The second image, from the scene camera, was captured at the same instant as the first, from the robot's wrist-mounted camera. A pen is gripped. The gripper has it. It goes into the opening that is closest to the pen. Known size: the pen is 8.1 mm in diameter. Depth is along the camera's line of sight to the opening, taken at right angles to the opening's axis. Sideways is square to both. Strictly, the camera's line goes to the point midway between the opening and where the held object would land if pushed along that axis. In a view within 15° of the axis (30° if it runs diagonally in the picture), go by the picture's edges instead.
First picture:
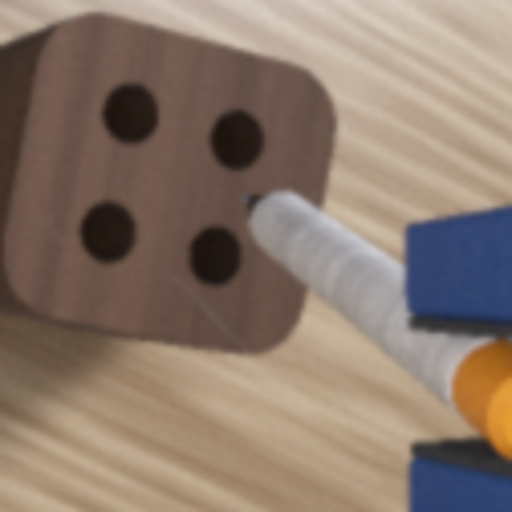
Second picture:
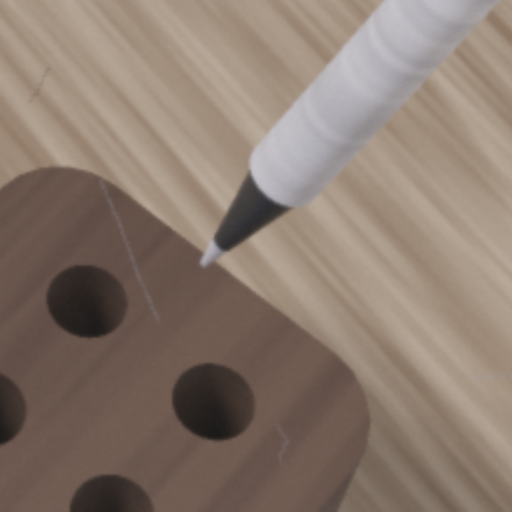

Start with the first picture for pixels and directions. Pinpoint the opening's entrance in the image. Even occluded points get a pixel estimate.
(108, 232)

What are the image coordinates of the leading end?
(246, 197)

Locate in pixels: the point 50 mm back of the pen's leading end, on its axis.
(349, 274)

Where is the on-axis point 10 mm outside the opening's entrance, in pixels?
(132, 231)

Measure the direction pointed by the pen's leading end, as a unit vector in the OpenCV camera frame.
[-0.05, -0.24, 0.97]

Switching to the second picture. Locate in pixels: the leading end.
(203, 263)

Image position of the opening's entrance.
(213, 401)

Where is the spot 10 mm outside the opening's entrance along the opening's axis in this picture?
(224, 366)

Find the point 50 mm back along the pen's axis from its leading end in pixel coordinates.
(429, 13)

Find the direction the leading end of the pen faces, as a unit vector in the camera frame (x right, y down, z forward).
[-0.32, 0.62, 0.72]

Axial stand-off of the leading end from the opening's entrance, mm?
39 mm

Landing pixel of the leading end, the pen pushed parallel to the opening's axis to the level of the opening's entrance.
(161, 413)

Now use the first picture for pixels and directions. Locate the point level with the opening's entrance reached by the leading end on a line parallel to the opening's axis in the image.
(135, 203)

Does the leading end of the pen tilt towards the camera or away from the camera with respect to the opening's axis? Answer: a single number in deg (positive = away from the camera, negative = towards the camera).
+15.2

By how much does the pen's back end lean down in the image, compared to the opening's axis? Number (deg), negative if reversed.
+11.1

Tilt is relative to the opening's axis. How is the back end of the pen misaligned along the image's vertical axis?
Tilted down

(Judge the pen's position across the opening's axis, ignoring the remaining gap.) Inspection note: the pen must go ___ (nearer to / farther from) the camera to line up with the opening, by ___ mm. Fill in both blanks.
Nearer to, 5 mm

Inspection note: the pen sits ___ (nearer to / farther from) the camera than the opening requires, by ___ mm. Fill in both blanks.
Farther from, 5 mm
